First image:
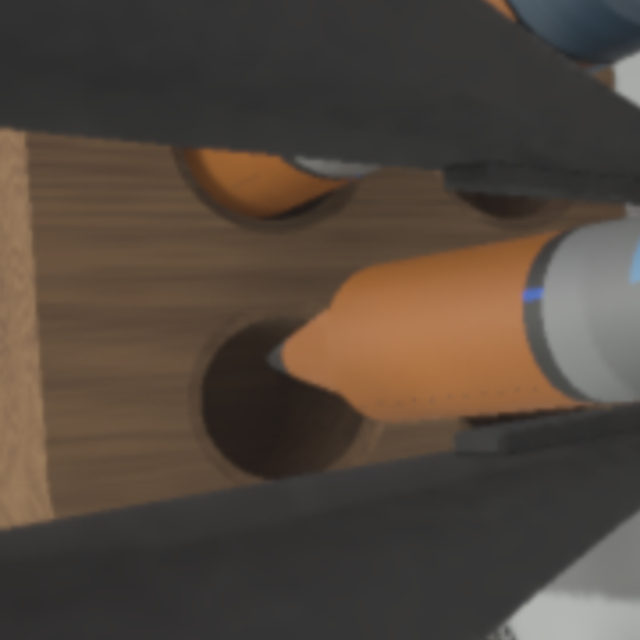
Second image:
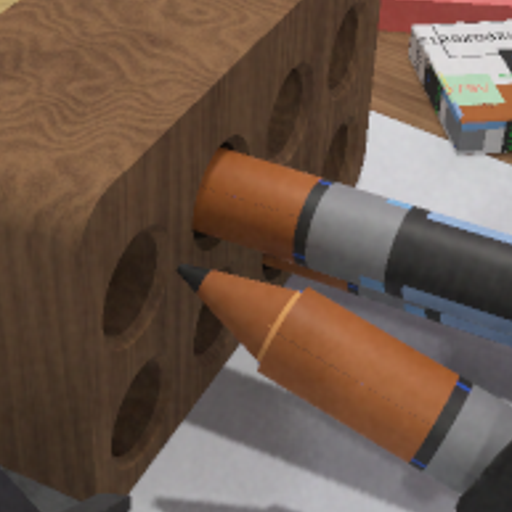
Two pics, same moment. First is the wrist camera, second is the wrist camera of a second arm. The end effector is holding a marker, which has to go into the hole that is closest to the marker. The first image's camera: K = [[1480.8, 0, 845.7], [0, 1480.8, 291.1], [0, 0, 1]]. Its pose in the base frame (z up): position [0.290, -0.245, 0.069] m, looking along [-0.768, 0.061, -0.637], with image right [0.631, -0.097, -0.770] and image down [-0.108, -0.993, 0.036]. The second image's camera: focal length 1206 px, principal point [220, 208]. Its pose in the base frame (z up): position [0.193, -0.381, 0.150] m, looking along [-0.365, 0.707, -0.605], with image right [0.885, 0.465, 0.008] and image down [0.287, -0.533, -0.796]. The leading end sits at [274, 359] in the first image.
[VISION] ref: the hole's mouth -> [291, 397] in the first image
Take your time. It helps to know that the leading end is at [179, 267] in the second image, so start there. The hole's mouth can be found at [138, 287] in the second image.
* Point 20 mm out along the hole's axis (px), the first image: [352, 388]
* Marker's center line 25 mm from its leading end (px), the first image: [410, 340]
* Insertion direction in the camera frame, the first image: [-0.63, 0.11, 0.77]
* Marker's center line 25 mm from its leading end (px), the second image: [297, 338]
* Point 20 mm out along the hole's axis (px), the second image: [236, 322]
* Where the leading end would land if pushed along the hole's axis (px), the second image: [150, 257]
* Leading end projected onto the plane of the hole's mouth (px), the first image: [258, 363]
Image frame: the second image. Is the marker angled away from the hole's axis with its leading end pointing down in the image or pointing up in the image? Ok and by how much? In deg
11 degrees up
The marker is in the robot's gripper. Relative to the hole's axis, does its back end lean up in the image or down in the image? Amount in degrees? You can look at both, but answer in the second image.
11 degrees down
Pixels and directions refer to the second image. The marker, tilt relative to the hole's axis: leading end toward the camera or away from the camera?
Toward
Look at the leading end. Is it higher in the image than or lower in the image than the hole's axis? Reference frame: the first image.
Higher
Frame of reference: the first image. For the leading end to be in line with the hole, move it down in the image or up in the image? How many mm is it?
5.0 mm down
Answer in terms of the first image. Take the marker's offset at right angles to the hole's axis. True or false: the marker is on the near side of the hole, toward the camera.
True
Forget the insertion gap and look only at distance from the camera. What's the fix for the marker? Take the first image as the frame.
Move it away from the camera.
